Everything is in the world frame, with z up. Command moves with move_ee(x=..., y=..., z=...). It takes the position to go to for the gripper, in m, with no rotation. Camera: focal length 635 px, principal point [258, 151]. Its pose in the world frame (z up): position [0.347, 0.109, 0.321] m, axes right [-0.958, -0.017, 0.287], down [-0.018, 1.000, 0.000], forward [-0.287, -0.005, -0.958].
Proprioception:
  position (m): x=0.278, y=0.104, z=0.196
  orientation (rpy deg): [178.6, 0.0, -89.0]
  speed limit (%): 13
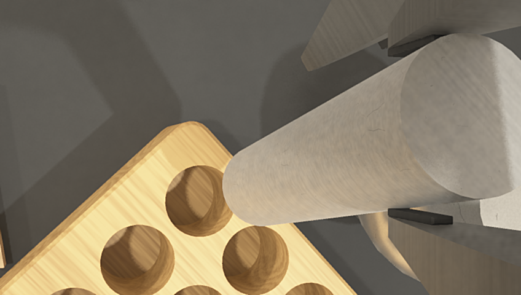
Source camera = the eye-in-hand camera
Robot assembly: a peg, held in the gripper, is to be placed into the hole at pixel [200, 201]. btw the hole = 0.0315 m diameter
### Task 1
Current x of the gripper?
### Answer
0.278
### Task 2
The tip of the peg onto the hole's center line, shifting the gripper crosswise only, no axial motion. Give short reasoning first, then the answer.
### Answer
Now at x=0.278, y=0.104, z=0.196
Move by x=0.014, y=0.009, z=0.000
x: 0.278 + 0.014 = 0.292
y: 0.104 + 0.009 = 0.113
z: 0.196 + 0.000 = 0.196
Final answer: move_ee(x=0.292, y=0.113, z=0.196)
